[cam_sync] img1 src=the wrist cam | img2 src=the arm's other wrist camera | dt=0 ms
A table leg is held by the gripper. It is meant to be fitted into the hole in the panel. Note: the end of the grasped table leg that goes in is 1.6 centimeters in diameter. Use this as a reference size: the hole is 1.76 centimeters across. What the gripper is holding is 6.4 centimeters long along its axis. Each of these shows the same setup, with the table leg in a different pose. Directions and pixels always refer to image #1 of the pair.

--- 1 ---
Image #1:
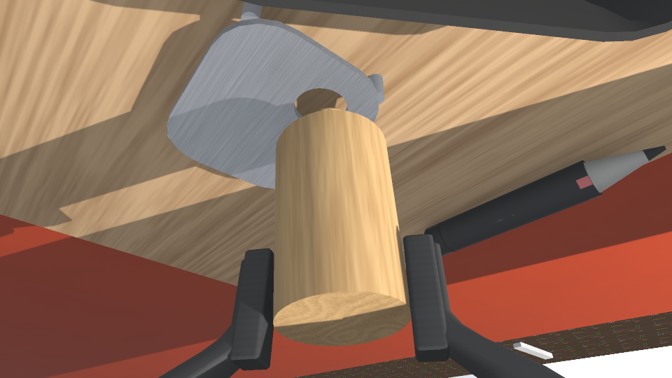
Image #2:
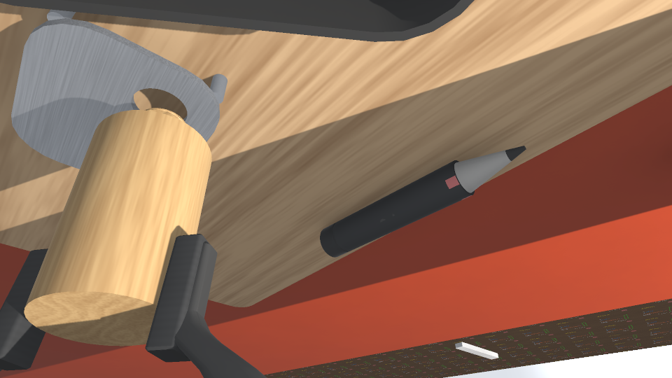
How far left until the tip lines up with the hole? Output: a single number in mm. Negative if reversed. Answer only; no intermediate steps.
+2.9

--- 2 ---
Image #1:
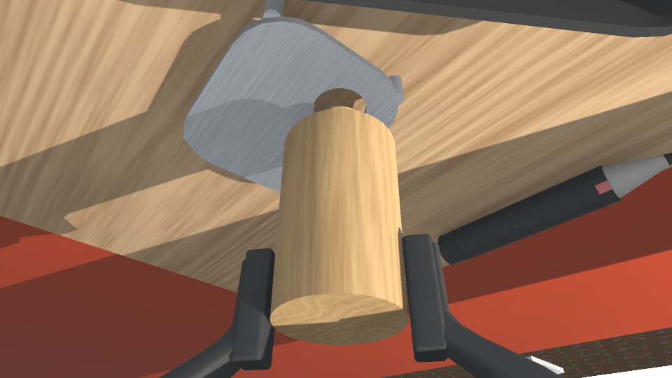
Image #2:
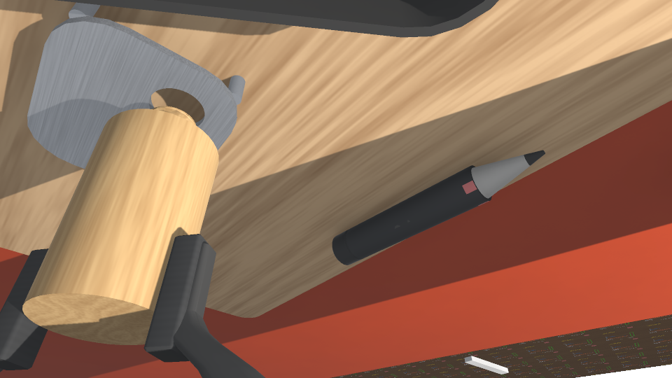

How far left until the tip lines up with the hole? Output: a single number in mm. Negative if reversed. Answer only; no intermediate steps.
0.0
